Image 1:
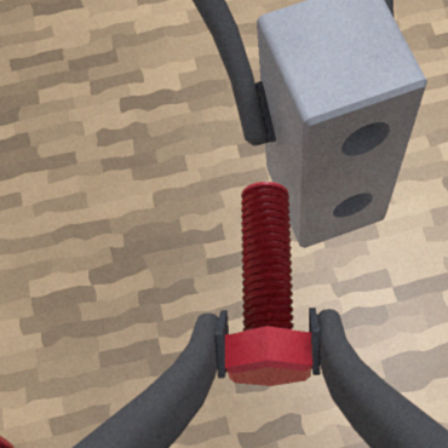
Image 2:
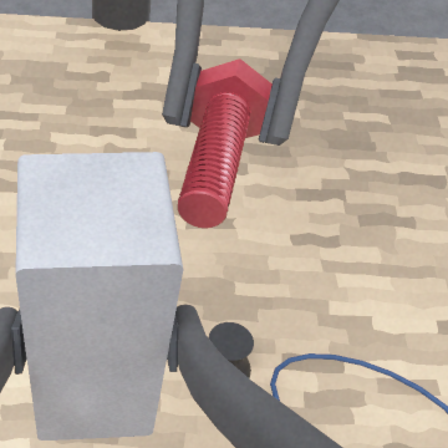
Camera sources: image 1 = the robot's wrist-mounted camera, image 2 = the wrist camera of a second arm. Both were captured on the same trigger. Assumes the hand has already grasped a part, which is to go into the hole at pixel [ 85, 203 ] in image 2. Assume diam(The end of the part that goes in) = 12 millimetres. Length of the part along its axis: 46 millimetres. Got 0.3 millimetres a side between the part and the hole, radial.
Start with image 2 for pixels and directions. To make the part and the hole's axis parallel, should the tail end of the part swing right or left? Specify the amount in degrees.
left, 19°
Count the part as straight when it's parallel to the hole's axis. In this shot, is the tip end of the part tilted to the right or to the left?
It's tilted to the left.
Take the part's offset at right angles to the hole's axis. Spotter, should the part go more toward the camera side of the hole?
Yes
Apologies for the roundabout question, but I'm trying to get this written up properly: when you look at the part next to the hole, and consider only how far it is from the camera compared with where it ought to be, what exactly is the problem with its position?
It's too far from the camera
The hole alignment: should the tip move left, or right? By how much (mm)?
left, 25.4 mm
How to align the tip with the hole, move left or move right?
left
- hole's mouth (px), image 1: (365, 139)
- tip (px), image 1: (265, 192)
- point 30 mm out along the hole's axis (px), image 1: (417, 247)
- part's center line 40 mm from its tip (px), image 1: (269, 351)
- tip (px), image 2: (201, 211)
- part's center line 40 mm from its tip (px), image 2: (229, 105)
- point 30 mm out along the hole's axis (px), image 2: (80, 116)
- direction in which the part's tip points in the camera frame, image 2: [-0.26, 0.79, -0.55]
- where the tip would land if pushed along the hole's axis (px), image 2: (202, 217)
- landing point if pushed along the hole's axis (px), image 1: (262, 186)
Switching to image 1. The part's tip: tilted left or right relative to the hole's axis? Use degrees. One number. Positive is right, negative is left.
+18
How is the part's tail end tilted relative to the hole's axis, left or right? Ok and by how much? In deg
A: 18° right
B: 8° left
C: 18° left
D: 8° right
C
